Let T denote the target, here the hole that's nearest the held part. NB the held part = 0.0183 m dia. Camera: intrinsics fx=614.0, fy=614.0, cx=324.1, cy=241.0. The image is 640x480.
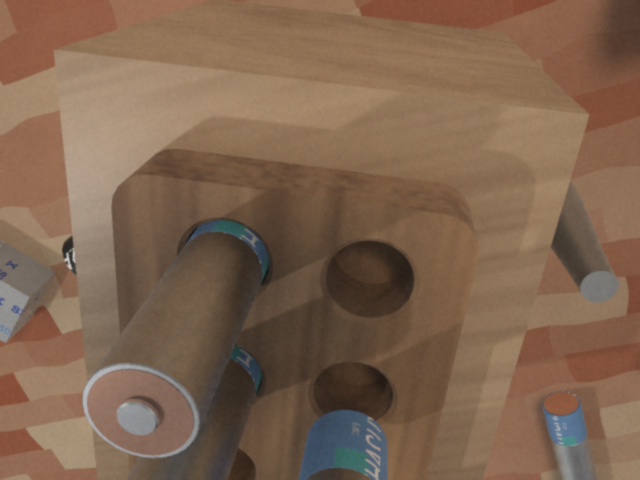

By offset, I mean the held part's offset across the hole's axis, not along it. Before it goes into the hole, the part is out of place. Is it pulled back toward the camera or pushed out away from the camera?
Pushed out
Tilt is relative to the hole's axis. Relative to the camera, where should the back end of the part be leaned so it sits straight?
Away from the camera
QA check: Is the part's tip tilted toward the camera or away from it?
The tip is tilted 8° away from the camera.
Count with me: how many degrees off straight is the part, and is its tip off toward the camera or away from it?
8 degrees, away from the camera.
